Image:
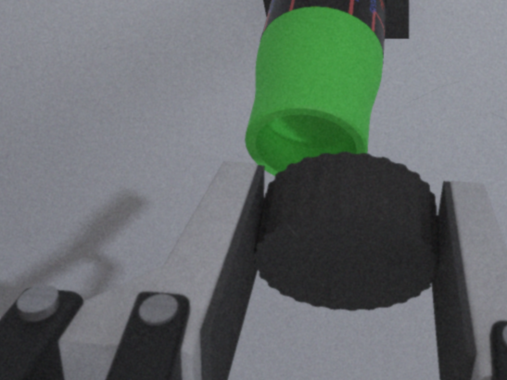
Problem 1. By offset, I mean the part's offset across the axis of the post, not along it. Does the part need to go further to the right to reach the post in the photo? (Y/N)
N

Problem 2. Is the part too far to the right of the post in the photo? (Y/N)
Y
